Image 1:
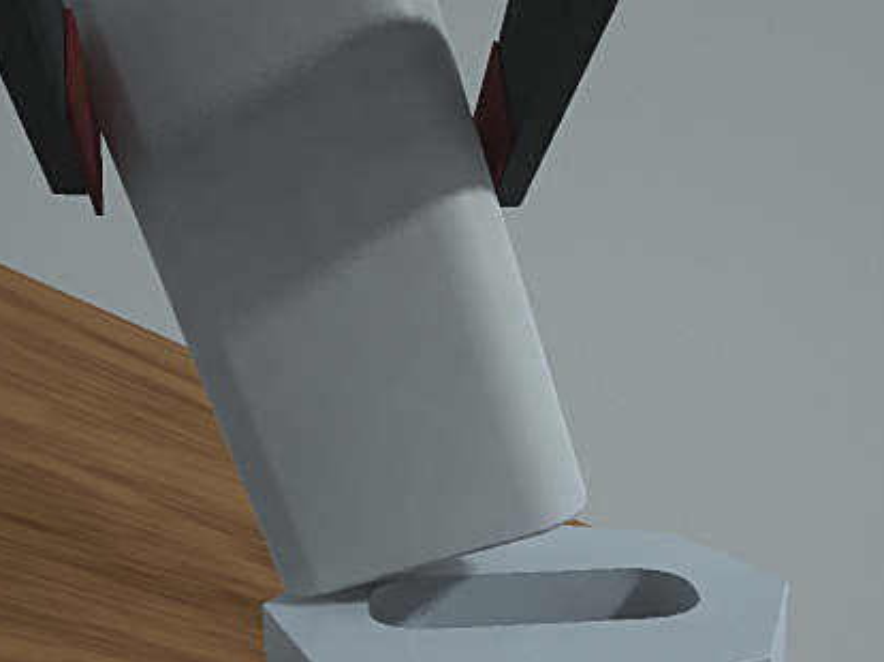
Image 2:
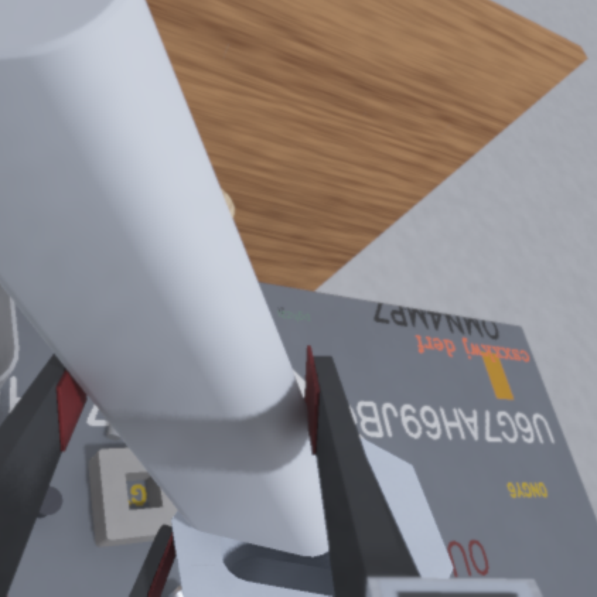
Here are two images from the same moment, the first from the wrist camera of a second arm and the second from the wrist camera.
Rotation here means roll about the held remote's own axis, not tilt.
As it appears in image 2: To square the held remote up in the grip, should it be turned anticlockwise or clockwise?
Anticlockwise
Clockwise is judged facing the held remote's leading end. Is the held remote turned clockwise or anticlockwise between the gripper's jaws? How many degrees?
Anticlockwise, 18.6°
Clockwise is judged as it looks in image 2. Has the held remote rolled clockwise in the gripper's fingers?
Yes
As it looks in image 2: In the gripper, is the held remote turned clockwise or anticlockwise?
Clockwise
